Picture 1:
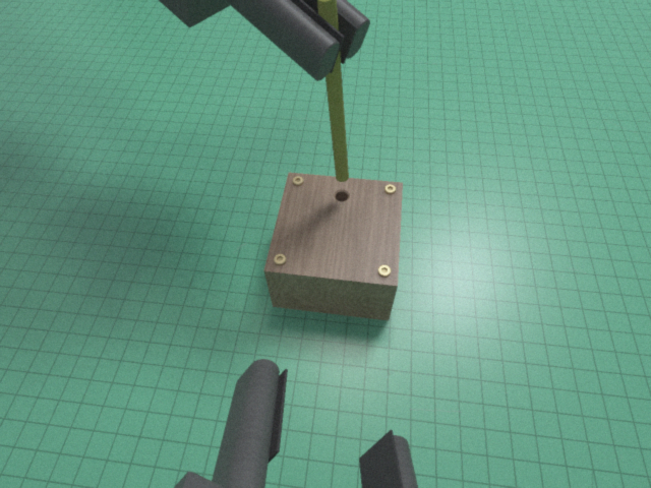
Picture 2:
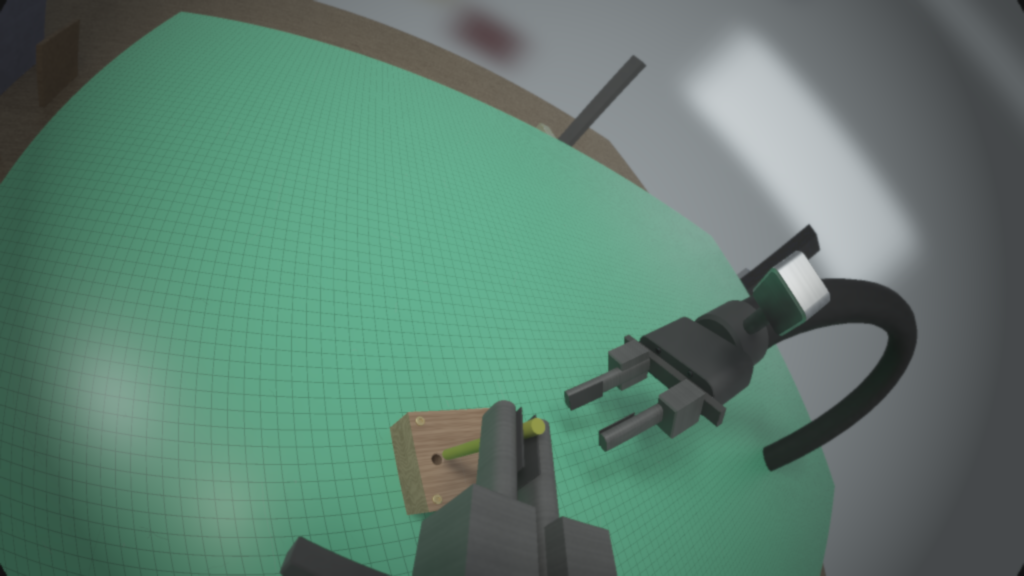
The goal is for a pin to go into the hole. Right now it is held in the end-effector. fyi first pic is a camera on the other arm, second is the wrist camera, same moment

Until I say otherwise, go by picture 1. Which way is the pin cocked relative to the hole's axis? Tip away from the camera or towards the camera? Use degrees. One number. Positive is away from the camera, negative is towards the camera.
-3.4
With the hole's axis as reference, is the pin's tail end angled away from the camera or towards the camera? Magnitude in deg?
Away, 3.4 deg
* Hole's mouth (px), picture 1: (341, 195)
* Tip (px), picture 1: (342, 177)
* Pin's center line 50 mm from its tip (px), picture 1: (332, 65)
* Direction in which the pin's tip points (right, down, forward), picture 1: [0.10, 0.61, 0.79]
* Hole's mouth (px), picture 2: (437, 459)
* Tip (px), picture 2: (447, 454)
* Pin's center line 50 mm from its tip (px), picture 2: (502, 437)
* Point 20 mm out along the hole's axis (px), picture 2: (455, 451)
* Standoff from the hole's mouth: 11.7 mm
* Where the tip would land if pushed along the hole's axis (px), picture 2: (437, 459)
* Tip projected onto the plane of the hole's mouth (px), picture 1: (341, 195)
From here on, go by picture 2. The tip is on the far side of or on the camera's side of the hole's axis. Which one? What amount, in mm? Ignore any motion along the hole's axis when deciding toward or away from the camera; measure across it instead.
0.0 mm
